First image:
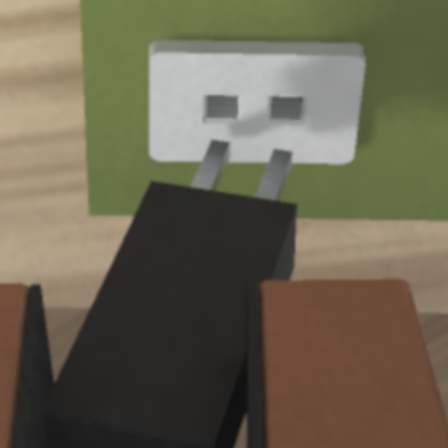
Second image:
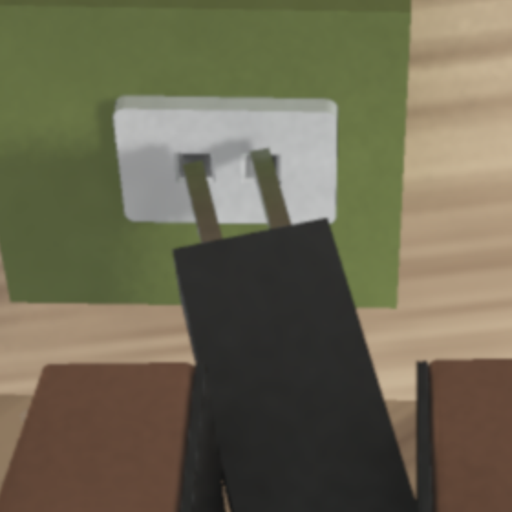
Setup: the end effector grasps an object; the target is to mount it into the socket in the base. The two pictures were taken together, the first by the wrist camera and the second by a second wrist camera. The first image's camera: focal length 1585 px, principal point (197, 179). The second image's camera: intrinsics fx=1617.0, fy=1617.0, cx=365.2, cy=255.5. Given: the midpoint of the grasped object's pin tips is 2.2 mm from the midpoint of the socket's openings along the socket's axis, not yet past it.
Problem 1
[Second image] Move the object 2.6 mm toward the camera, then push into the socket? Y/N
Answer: No. That move goes the wrong way. Swing the object's back end 16° left and 6° toward the camera, pivoting on its tip. Roll it 2° clockwise, as seen from its back end. Shift the object 2.6 mm away from the camera. Then guide it straight in.
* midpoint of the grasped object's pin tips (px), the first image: (251, 153)
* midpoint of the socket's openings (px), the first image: (254, 110)
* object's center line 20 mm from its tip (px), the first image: (186, 315)
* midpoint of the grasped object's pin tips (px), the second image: (226, 162)
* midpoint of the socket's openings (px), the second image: (227, 168)
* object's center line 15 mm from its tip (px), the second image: (269, 321)
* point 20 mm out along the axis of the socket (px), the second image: (209, 364)
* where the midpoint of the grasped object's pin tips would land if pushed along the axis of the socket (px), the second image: (228, 143)
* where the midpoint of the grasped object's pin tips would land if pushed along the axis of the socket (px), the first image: (251, 133)
